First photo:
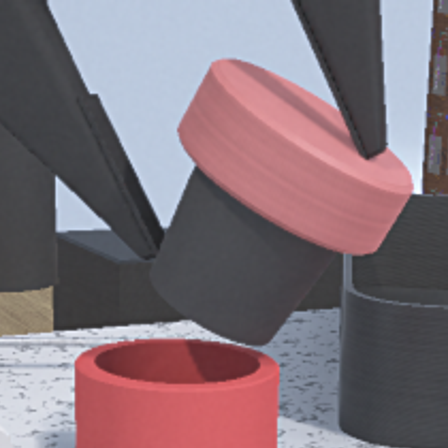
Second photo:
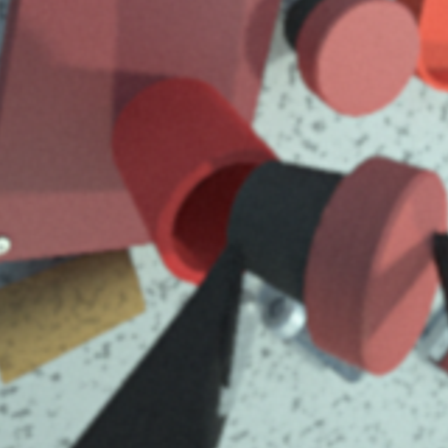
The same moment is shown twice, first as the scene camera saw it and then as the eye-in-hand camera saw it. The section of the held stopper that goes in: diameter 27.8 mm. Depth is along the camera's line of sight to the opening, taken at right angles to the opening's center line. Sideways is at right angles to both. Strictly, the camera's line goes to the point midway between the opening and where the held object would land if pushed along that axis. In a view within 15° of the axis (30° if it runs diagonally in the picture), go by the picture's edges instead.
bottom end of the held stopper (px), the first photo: (211, 305)
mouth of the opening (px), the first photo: (178, 362)
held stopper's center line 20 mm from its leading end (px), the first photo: (266, 210)
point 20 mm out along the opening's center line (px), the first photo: (178, 248)
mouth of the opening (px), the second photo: (231, 218)
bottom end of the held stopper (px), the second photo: (261, 212)
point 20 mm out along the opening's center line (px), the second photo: (266, 269)
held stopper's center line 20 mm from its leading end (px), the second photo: (337, 241)
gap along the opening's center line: 9.4 mm
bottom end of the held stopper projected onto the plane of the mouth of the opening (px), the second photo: (245, 191)
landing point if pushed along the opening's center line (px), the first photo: (210, 357)

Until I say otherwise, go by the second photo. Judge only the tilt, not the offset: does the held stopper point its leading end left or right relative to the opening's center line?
left

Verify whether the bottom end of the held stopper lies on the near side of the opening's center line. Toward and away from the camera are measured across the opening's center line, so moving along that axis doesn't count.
yes

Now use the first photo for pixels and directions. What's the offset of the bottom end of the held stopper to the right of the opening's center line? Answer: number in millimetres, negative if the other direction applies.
5.7
